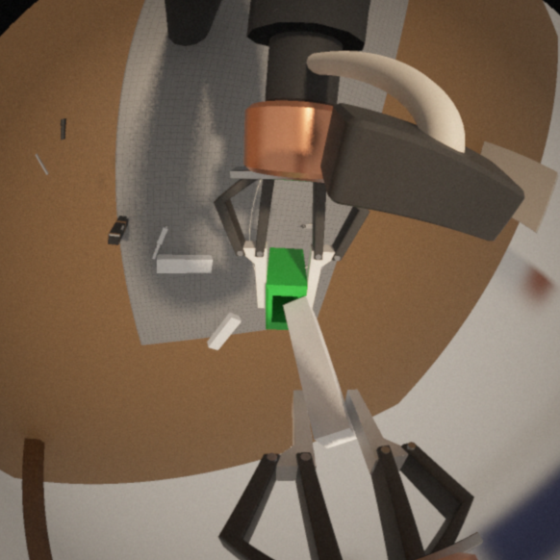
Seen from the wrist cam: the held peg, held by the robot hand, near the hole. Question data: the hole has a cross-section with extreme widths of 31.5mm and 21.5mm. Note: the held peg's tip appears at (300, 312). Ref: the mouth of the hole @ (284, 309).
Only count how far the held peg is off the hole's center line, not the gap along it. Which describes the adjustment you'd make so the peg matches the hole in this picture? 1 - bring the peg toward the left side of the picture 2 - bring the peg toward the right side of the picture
1

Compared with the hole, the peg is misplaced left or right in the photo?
Right

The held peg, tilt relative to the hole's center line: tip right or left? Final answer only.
left

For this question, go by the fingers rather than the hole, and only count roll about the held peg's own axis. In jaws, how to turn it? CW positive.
+25°

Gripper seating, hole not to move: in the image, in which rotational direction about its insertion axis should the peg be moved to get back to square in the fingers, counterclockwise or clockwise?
Clockwise

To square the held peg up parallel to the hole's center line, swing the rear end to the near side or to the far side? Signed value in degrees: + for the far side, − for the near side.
-1

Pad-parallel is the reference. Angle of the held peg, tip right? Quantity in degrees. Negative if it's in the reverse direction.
-9

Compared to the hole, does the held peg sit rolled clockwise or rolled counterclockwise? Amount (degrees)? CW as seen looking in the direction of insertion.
25° counterclockwise

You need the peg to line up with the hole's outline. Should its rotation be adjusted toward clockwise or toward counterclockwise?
It should be adjusted toward clockwise.

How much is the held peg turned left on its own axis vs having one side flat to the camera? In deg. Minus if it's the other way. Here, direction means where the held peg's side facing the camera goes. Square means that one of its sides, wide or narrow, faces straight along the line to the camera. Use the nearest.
8
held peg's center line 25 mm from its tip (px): (306, 333)
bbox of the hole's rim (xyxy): [271, 295, 297, 323]
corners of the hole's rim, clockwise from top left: (272, 295), (297, 296), (294, 323), (271, 322)
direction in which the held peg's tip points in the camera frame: [-0.17, -0.65, 0.74]
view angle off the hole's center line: 42°
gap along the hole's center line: 2.5 mm
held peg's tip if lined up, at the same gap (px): (284, 311)
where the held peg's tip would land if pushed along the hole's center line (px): (300, 310)
